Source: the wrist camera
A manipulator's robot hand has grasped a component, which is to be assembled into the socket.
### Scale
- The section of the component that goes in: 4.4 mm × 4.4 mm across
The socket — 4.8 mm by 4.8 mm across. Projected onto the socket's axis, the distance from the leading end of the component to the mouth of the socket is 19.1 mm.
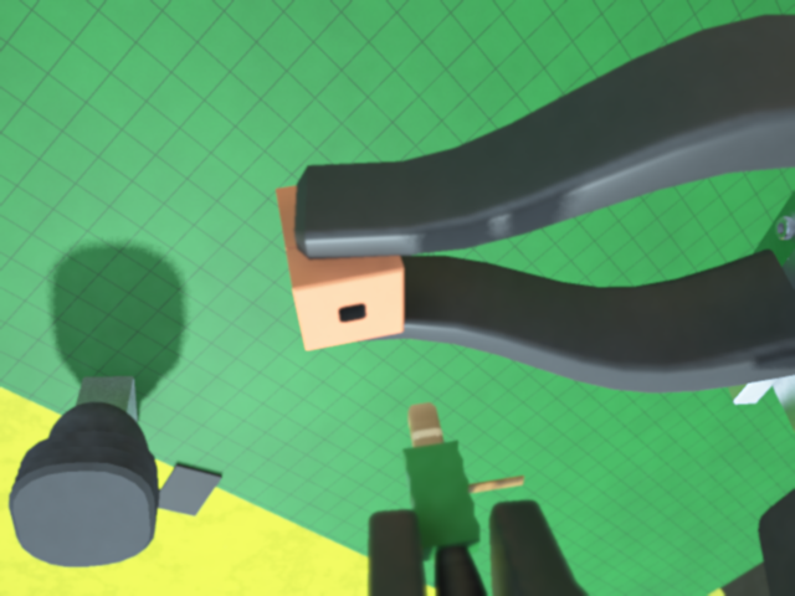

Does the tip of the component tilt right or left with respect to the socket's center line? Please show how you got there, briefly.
Tip at (421, 409)
20 mm back along its center line: (447, 534)
If it were straight, that would be at (457, 537)
The difference has a component of 8.6 px left
At about 7.34 px/mm, that's 8.6 / 7.34 = 1.2 mm
Its back end leans asin(1.2 / 20) = 3° that way, so its tip points right
Answer: right
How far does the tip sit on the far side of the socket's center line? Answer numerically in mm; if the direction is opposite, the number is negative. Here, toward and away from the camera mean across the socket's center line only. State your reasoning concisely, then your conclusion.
Tip at (421, 409), socket at (352, 313)
Gap along the axis ≈ 19.1 mm
Pushed straight in, it lands at (393, 313)
Its miss has a component of 10.3 px to the far side
Scale that way ≈ 3.38 px/mm
Offset = 10.3 / 3.38 = 3.0 mm
Answer: 3.0
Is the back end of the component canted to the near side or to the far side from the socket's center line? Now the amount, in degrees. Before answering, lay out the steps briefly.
Tip at (421, 409)
20 mm back along its center line: (447, 534)
If it were straight, that would be at (457, 537)
The difference has a component of 4.3 px to the near side
At about 2.09 px/mm, that's 4.3 / 2.09 = 2.1 mm
Its back end leans asin(2.1 / 20) = 6° that way, so its tip points to the far side
Answer: 6° to the near side
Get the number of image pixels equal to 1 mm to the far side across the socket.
3.5
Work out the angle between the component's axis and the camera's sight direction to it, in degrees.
58
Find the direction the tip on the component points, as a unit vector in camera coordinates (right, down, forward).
[-0.16, -0.73, 0.67]
